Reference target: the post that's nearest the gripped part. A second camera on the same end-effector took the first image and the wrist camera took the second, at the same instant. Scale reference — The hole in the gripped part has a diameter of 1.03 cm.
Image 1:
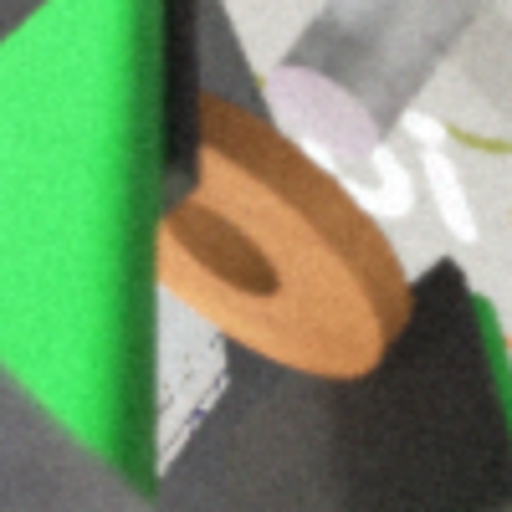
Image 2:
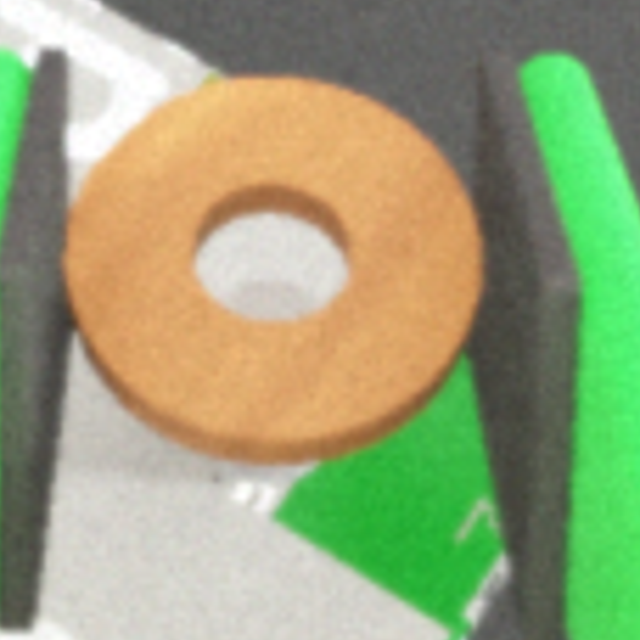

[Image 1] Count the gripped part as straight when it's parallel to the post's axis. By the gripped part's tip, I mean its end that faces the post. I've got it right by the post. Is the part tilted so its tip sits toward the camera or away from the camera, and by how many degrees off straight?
Tip toward the camera, 3°
